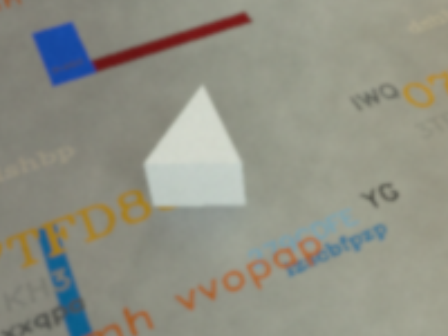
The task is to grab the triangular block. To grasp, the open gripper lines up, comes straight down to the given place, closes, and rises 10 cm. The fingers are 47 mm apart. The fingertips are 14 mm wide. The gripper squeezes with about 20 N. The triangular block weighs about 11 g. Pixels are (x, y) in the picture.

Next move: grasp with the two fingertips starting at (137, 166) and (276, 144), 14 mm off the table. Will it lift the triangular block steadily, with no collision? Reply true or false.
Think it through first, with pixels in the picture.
Way in: clear.
The fingers overlap it by 9 mm from their tips.
Width at the pads: 27 mm
Once gripped, the pads press on it about 25° from head-on.
Weight: about 11 g
Center of mass: (199, 157), 3 mm horizontally from the middle of where it's gripped
The pads can hold that.
Answer: true
